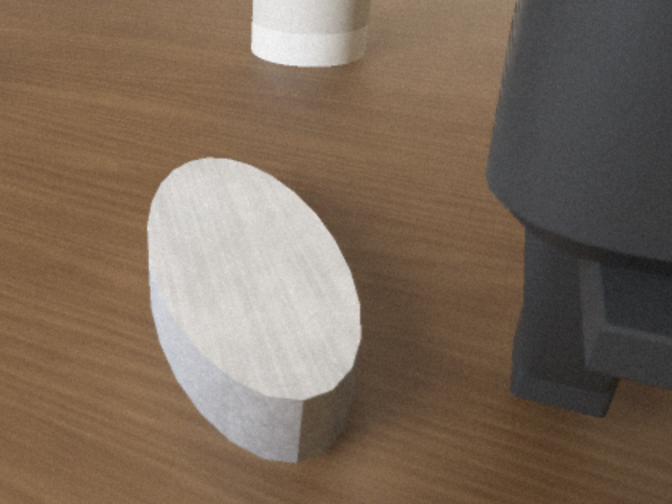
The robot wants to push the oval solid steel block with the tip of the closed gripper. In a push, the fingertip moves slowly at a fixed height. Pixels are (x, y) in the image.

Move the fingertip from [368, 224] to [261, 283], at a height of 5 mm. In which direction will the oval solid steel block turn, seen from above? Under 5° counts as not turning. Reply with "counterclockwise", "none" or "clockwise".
none
